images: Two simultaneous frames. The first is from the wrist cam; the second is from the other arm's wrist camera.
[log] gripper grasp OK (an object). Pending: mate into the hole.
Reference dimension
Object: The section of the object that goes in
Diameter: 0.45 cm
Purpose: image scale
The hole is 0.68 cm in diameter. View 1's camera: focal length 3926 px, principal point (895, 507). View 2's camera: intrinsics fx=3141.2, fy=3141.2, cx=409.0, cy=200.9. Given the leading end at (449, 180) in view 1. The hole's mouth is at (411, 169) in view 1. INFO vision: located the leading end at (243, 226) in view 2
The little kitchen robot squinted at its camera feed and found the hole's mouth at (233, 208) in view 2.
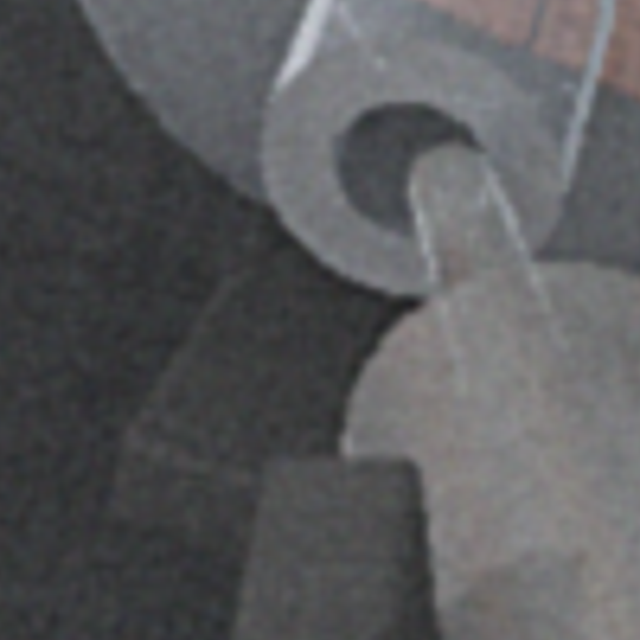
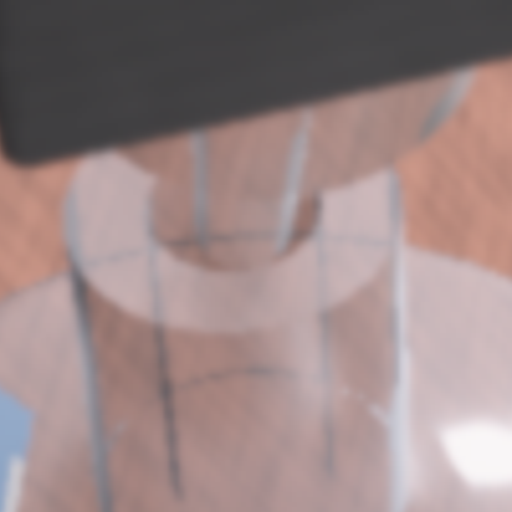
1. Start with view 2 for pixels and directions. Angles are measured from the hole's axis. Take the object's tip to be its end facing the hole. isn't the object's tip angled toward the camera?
no
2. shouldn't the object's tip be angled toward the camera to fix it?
yes
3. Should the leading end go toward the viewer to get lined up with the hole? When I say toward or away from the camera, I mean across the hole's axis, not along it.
no
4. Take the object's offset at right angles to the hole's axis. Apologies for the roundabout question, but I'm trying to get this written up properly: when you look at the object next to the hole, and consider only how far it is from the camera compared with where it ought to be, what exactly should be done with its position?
Move it farther from the camera
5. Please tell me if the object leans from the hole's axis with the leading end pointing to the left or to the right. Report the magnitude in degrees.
left, 3°
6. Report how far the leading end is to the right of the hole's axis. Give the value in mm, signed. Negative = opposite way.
+0.3
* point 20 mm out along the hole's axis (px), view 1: (319, 441)
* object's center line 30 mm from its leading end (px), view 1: (600, 603)
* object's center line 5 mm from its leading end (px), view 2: (247, 168)
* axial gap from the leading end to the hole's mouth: 0.7 mm
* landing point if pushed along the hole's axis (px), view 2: (244, 239)
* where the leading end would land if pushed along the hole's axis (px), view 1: (452, 171)
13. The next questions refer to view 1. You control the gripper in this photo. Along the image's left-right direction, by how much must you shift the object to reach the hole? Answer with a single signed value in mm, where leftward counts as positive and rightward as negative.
+1.7 mm
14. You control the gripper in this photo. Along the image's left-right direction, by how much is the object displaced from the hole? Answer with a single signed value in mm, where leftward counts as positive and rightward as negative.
-1.7 mm
